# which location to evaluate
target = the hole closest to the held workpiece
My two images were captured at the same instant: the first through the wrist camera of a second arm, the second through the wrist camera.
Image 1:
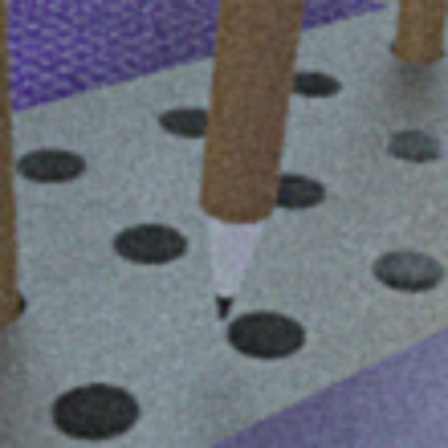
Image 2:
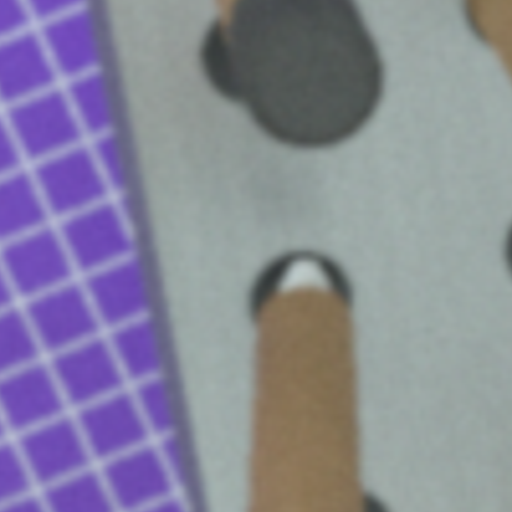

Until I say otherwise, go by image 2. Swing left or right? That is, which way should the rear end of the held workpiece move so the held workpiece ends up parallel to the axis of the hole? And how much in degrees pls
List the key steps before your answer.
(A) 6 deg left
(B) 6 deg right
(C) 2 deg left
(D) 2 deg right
Leading end at (305, 255)
30 mm back along its center line: (305, 408)
If it were straight, that would be at (350, 404)
The difference has a component of 44.4 px left
At about 13.93 px/mm, that's 44.4 / 13.93 = 3.2 mm
Its rear end leans asin(3.2 / 30) = 6° that way, so its leading end points right
So: B
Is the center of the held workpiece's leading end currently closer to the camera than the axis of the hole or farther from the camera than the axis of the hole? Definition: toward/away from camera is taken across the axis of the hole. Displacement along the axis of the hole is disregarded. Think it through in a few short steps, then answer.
Image 2: leading end at (305, 255), hole at (300, 300)
Image 1: leading end at (222, 318), hole at (266, 334)
Let g be the gap along the axis, d the offset away from image 2's camera, and s the offset to the right in image 2
s ≈ 1.4 mm
In image 2 it looks -3.5 mm out along the axis: 0.39 g + 0.92 d - 0.01 s = -3.5
In image 1 it looks 1.5 mm out along the axis: 0.8 g + 0.44 d + 0.41 s = 1.5
Solving: g = 4.2 mm, d = -5.6 mm
So: closer
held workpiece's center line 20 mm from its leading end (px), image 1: (241, 169)
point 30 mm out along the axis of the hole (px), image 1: (282, 97)
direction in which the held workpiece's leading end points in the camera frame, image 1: [-0.17, 0.79, 0.59]
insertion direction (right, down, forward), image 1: [-0.11, 0.85, 0.52]
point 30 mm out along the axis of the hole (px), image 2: (344, 453)
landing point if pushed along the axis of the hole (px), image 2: (300, 237)
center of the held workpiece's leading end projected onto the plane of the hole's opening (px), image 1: (220, 348)
